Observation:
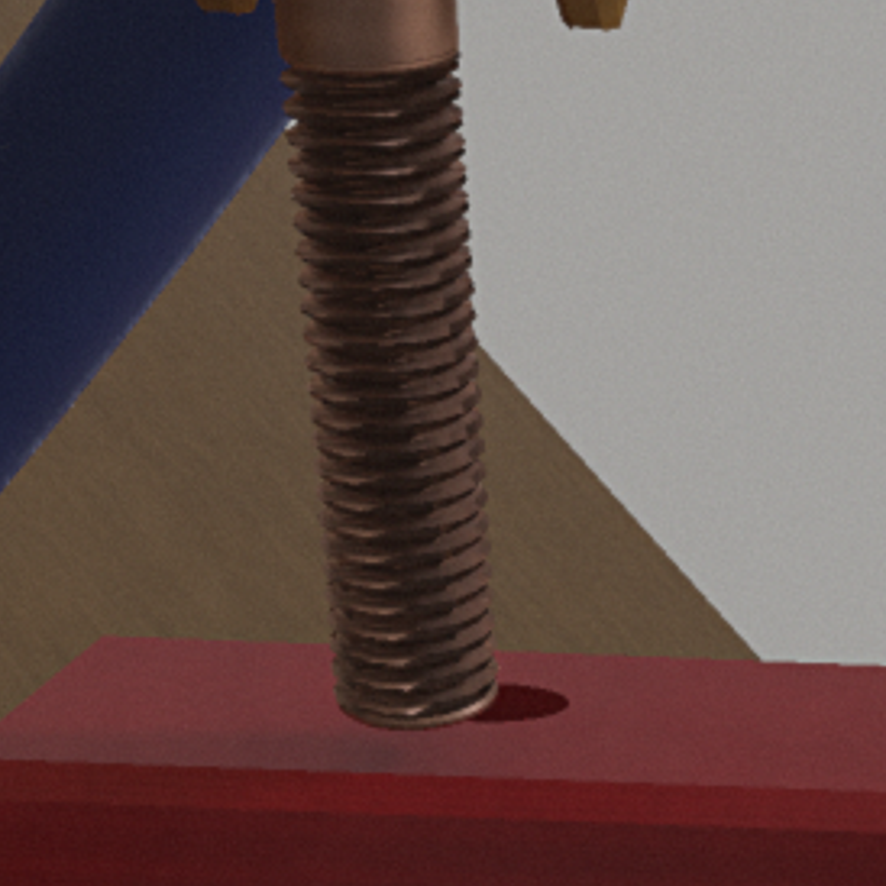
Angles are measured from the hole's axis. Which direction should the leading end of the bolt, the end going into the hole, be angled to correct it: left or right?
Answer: left
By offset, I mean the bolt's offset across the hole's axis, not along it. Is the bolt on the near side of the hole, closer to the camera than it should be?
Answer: Yes
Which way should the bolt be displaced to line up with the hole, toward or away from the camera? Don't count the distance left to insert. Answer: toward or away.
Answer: away
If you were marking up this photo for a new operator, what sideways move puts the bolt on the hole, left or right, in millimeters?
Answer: Right, 2.6 mm
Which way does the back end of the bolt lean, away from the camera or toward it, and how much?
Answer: Toward the camera, 11.6 degrees.
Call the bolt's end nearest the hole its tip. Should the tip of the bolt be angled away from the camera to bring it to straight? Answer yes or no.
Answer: no
